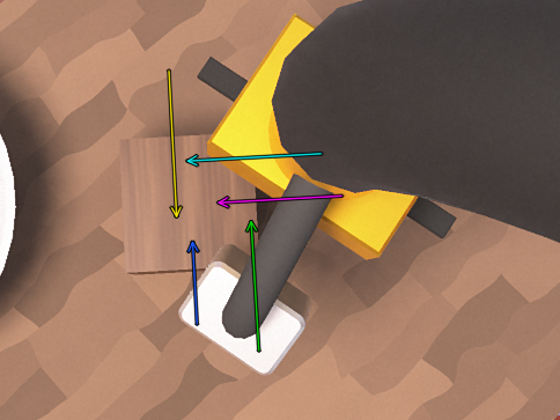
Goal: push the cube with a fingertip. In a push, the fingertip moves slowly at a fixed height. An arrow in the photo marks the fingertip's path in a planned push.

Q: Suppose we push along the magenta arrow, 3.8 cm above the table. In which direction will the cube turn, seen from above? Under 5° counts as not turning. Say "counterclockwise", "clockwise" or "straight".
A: straight
